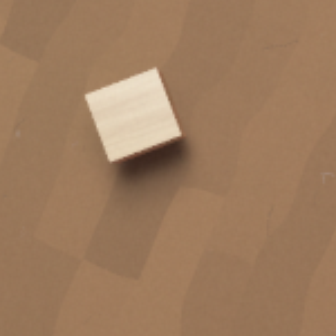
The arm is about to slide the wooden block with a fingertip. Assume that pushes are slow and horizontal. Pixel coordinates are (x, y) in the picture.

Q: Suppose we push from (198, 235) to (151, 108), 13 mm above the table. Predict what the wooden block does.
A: It slides, and turns counterclockwise by about 30° (seen from above).

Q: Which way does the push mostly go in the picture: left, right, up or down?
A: up
